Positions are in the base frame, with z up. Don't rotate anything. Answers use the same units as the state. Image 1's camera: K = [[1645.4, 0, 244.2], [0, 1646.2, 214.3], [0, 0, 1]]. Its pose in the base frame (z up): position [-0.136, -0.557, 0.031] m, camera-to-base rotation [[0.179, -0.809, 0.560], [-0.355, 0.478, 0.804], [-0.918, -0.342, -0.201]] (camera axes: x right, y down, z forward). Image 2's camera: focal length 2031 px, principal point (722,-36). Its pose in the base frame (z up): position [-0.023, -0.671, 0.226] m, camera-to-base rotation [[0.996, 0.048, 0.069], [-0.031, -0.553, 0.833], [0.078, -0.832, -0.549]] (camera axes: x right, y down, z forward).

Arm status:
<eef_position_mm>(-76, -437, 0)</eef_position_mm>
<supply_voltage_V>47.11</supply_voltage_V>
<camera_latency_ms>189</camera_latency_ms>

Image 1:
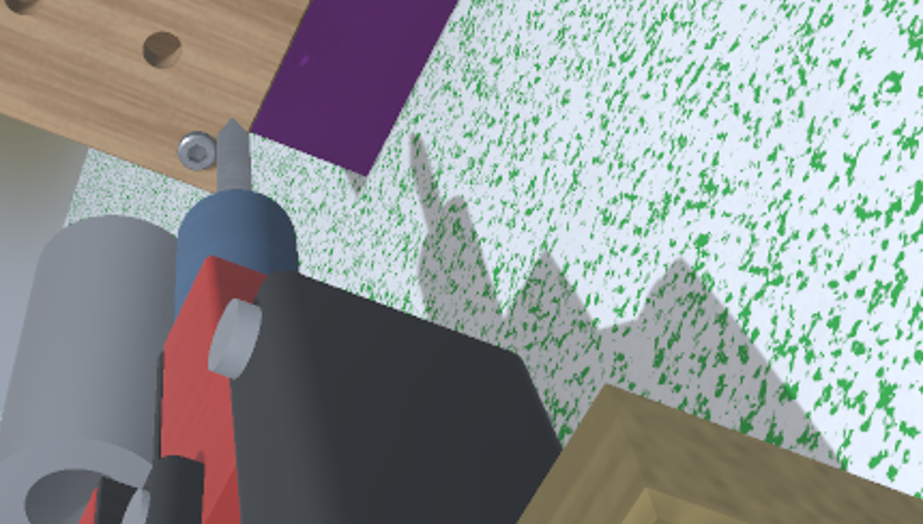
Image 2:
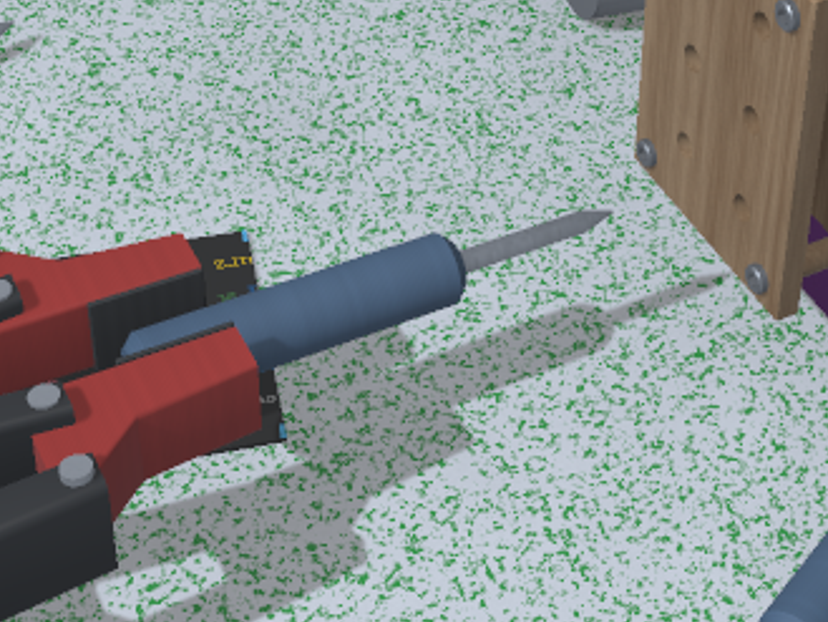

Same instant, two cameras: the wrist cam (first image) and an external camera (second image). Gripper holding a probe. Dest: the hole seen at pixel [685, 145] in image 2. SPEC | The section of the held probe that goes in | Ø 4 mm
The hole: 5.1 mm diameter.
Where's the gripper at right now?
(-76, -437, 0)
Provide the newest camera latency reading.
189 ms
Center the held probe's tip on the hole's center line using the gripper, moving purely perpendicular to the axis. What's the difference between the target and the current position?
(0, 0, 9)
